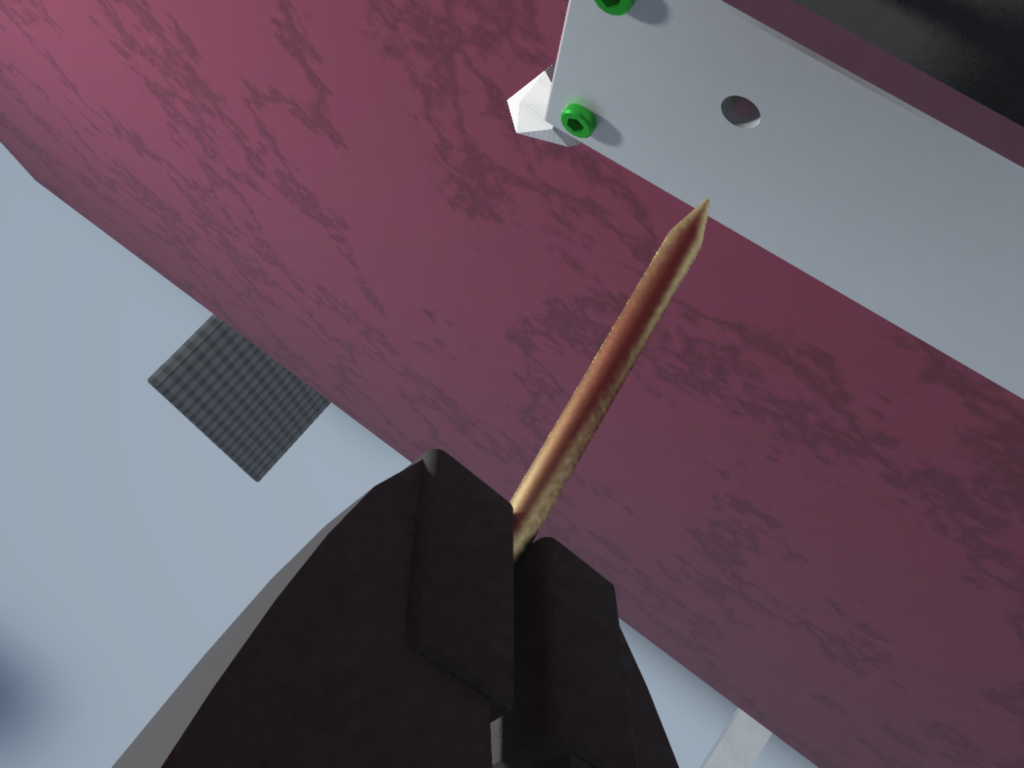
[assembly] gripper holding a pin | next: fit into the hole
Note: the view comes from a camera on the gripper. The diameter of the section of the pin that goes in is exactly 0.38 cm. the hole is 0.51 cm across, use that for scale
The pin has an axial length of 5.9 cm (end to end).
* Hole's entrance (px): [740, 112]
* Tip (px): [708, 200]
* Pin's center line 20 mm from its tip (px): [622, 347]
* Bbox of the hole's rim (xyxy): [721, 95, 760, 128]
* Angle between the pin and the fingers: 46°
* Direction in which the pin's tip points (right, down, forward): [0.50, -0.81, 0.29]
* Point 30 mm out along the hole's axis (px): [619, 305]
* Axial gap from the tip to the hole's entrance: 16 mm
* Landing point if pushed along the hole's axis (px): [770, 99]
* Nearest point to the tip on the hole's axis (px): [679, 209]
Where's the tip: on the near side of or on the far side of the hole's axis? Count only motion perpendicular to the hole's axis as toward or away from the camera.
Near side
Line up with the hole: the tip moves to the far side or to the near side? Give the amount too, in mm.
Far side, 4 mm
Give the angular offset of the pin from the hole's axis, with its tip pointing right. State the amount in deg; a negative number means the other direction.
-1
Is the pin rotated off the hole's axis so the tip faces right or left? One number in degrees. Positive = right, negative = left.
-1
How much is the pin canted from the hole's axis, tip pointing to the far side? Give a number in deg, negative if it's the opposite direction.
-1
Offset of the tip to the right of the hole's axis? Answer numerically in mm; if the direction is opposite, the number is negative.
2
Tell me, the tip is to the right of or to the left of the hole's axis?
Right
